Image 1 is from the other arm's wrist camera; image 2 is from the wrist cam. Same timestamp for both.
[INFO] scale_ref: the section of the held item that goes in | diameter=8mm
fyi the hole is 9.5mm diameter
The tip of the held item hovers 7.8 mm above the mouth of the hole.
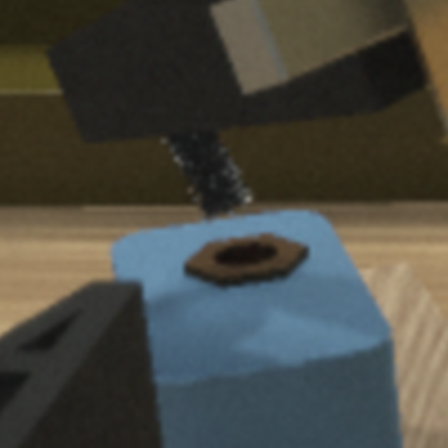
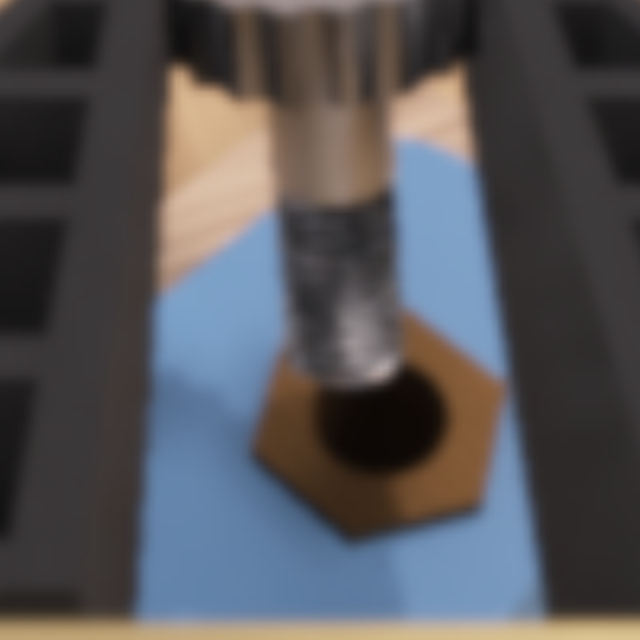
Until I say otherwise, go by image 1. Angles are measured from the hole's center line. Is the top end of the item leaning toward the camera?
No

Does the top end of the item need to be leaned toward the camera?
Yes

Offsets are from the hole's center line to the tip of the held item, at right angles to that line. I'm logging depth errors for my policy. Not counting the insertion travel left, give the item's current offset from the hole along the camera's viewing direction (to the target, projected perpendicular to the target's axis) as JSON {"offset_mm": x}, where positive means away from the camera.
{"offset_mm": -2.1}

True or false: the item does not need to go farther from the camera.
False

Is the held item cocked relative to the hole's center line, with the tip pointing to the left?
No

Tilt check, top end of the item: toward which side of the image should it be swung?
Right
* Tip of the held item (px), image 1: [228, 209]
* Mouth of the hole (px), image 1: [246, 254]
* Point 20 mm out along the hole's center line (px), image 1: [228, 122]
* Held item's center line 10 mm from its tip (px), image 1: [197, 146]
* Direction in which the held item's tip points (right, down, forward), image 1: [0.39, 0.87, 0.30]
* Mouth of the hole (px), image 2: [380, 414]
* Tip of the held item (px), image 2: [344, 351]
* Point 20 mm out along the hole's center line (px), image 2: [395, 235]
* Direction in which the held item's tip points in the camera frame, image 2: [0.07, 0.90, 0.42]
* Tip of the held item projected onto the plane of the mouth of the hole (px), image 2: [340, 416]
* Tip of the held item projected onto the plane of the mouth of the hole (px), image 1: [235, 260]

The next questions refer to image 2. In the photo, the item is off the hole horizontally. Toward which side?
The left side

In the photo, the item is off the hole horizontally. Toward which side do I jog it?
The right side
